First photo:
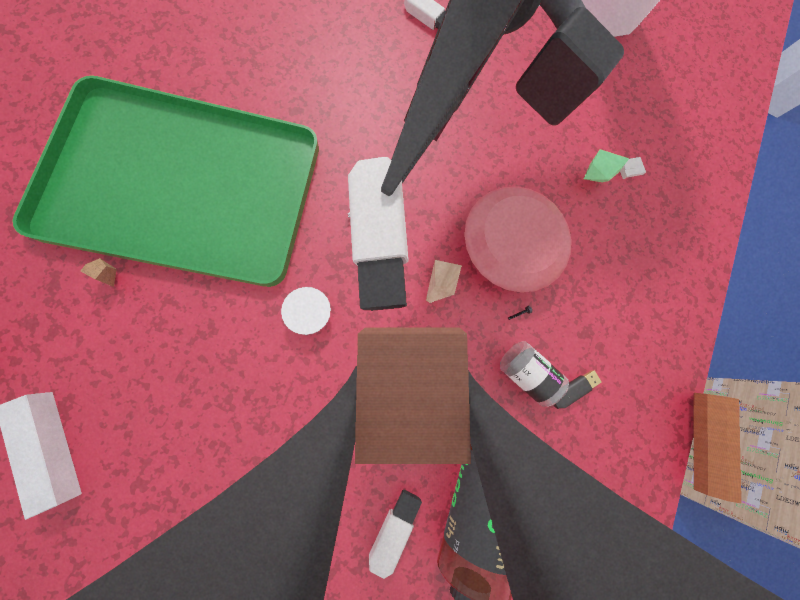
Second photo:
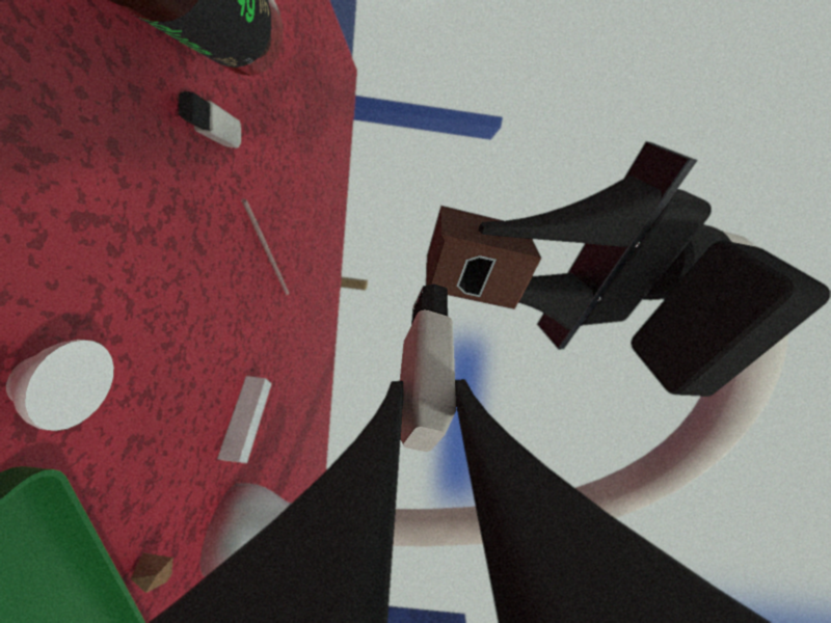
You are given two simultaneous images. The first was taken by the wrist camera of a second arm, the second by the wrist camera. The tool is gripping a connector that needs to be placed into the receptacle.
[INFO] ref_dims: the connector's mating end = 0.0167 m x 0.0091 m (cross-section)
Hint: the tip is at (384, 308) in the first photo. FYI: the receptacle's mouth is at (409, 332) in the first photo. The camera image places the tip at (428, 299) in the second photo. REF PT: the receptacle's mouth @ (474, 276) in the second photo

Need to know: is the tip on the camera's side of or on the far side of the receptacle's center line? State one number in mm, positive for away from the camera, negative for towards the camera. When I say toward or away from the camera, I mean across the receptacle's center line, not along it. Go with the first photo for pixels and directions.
17.4

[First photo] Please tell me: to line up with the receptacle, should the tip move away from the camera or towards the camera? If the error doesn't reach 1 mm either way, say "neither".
towards

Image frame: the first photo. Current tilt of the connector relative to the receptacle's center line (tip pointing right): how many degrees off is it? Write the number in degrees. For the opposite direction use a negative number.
4.6

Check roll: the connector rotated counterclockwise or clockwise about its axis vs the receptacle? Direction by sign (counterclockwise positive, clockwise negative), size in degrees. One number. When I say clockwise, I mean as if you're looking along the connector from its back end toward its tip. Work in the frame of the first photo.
-7.1

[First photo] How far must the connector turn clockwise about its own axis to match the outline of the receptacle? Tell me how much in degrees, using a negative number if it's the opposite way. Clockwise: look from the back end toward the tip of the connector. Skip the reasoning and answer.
-7.1

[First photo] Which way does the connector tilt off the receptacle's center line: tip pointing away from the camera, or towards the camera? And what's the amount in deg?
away, 0.4 degrees

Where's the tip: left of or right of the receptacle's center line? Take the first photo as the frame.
left

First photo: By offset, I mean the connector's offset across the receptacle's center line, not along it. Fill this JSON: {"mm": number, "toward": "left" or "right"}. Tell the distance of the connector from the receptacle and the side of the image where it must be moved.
{"mm": 8.7, "toward": "right"}
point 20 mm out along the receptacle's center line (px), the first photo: (409, 271)
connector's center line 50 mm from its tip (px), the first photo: (375, 183)
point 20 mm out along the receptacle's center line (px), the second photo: (479, 305)
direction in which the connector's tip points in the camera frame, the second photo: [0.04, -0.68, 0.73]
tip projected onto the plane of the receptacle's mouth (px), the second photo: (428, 285)
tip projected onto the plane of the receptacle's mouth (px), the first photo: (384, 335)

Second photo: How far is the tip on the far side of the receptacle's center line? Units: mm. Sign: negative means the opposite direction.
2.6

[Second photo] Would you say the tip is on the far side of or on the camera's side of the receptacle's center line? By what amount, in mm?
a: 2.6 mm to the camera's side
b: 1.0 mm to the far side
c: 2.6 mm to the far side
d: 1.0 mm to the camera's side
c

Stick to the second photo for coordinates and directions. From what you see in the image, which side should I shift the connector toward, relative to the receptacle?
The right

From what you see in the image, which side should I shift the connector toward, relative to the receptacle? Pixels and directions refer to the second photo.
The right
